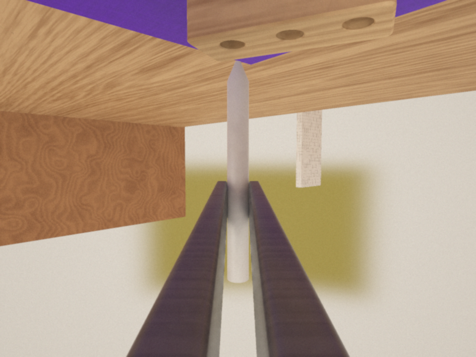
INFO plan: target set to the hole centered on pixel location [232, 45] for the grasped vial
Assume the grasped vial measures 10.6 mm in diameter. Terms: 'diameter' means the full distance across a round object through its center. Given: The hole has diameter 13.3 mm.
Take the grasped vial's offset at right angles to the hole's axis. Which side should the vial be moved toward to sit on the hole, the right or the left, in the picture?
left

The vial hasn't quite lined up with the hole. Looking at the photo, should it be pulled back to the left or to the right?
It should be pulled back to the left.

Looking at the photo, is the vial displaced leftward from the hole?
No

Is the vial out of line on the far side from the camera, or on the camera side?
On the camera side, 14.1 mm.

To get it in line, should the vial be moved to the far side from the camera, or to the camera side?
To the far side from the camera, 14.1 mm.

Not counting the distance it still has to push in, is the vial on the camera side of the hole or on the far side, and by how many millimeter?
On the camera side, 14.1 mm.
